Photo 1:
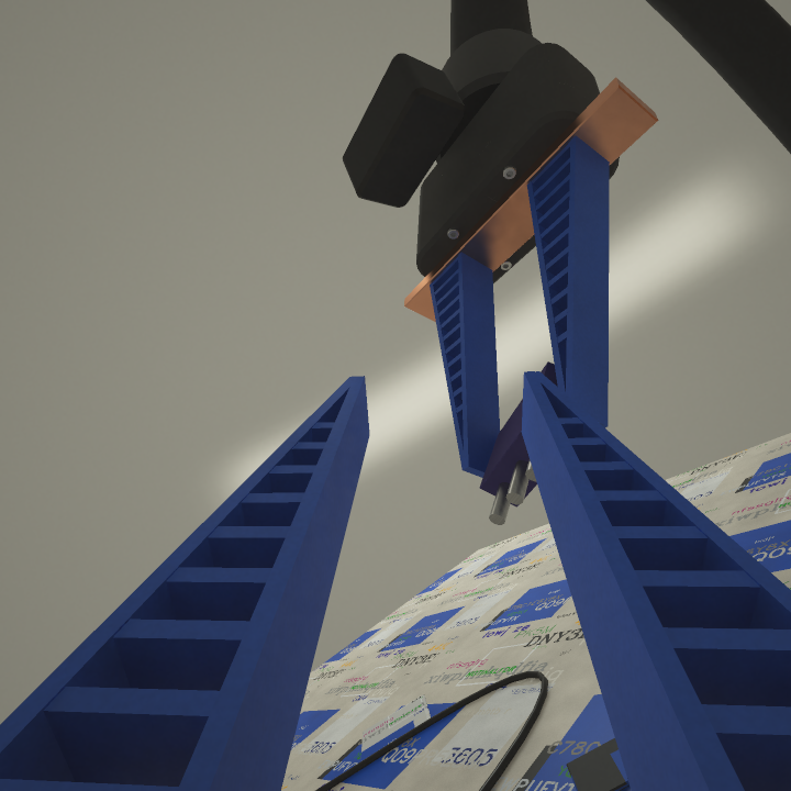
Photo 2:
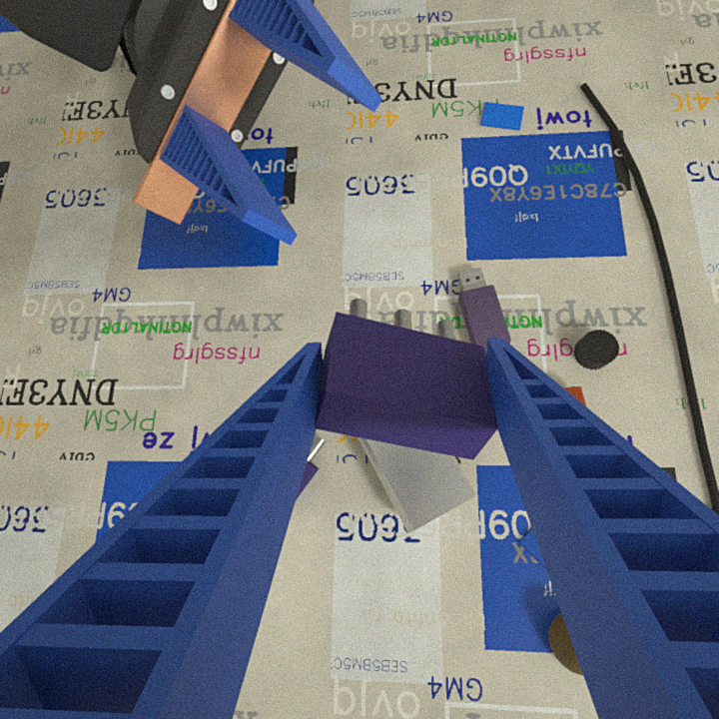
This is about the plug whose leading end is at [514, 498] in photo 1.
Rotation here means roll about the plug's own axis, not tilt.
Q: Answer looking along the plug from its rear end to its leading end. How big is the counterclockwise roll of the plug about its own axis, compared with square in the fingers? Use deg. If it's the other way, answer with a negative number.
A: -19

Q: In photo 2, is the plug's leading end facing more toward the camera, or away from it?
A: Away
